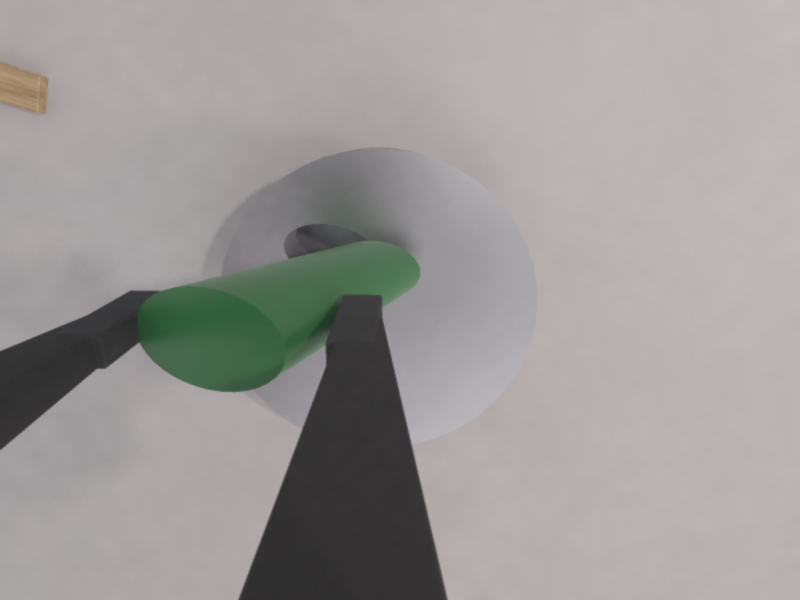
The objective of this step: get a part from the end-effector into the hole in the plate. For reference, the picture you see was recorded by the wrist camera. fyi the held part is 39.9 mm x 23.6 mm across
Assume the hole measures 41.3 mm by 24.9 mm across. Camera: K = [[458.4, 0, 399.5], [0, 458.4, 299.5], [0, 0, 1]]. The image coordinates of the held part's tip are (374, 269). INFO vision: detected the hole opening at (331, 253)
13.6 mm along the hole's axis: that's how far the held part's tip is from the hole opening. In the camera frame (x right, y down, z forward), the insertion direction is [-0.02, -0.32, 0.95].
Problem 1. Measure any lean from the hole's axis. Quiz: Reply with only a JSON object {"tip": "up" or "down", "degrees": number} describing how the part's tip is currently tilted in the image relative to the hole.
{"tip": "down", "degrees": 5}
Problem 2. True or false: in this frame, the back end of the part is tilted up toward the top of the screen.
True
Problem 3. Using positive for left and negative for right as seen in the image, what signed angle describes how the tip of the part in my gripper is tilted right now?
-20°
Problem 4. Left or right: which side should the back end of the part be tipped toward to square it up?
Right
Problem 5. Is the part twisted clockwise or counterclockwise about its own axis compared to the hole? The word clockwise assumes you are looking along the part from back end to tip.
counterclockwise
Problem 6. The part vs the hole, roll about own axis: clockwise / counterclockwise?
counterclockwise
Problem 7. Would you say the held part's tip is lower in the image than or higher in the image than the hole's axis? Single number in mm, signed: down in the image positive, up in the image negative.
3.7
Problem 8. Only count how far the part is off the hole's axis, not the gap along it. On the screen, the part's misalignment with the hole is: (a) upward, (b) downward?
(b) downward
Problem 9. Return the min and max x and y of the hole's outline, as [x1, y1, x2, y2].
[284, 223, 377, 281]
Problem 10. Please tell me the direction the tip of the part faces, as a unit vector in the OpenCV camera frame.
[0.32, -0.22, 0.92]
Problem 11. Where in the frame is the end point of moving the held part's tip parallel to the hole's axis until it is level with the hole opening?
(375, 261)
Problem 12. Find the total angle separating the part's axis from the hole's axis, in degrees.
21°
